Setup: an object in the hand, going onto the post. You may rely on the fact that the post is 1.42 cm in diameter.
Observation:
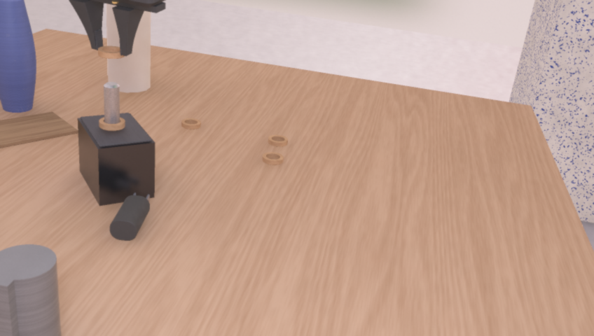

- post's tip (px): (111, 83)
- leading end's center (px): (111, 55)
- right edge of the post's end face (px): (117, 83)
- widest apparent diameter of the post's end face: 11 px
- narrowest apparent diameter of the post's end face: 3 px
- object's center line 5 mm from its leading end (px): (111, 49)
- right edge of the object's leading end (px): (125, 55)
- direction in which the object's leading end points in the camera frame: [-0.11, 0.90, 0.42]
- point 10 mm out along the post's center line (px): (111, 73)
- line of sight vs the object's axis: 74°
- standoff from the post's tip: 27.1 mm
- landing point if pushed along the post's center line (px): (112, 83)
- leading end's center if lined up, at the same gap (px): (111, 55)
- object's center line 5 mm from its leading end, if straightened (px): (111, 49)
